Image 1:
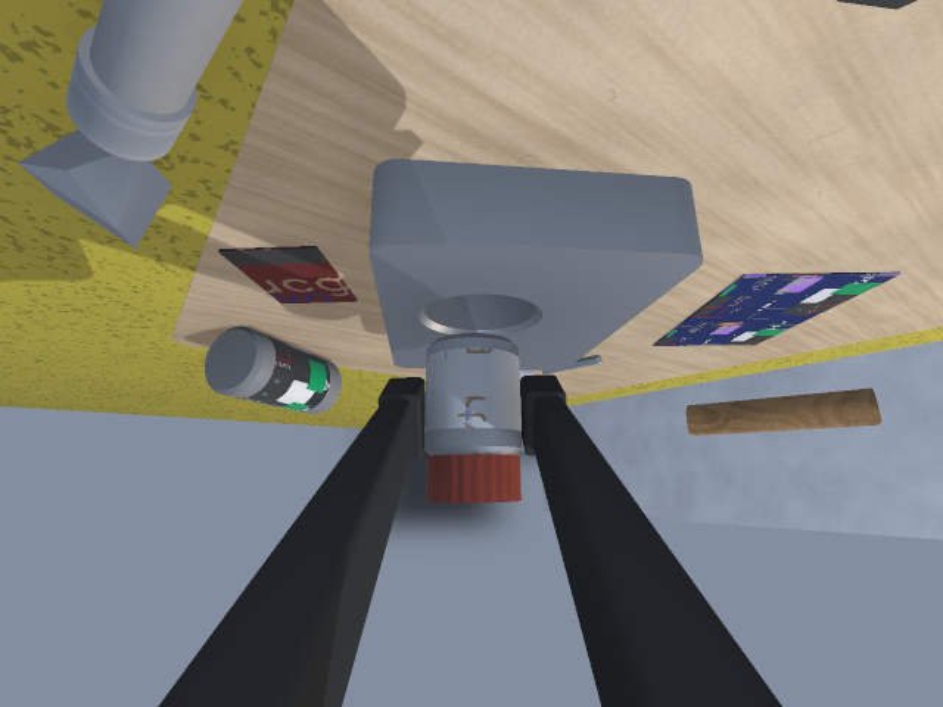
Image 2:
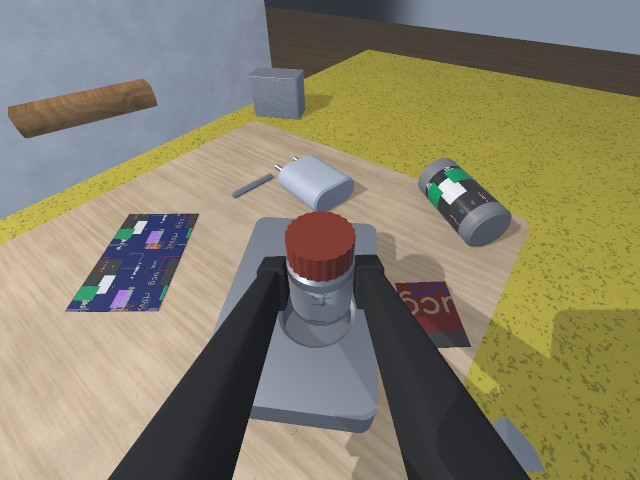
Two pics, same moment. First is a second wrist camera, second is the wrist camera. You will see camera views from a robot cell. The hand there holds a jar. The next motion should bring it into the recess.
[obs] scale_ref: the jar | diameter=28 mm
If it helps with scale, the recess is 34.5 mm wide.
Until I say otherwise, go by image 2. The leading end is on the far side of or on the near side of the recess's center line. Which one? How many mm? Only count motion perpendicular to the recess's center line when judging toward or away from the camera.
near side, 0.1 mm
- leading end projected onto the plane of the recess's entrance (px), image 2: (321, 311)

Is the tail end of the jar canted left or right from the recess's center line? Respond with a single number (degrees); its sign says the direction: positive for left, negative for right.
0
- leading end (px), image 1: (472, 344)
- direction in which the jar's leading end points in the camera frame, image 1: [-0.01, -0.96, 0.27]
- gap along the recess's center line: 8.7 mm
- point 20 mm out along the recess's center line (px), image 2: (315, 287)
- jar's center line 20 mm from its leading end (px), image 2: (320, 275)
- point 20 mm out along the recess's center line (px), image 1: (481, 381)
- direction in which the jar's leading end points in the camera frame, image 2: [0.01, 0.70, 0.71]
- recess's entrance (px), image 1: (480, 318)
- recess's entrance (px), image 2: (316, 311)
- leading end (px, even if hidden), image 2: (321, 301)

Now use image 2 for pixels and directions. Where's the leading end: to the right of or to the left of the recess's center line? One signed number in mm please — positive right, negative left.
2.5

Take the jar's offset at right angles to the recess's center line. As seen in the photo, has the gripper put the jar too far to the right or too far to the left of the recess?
It has put it too far to the right.
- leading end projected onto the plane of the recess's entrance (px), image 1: (472, 318)
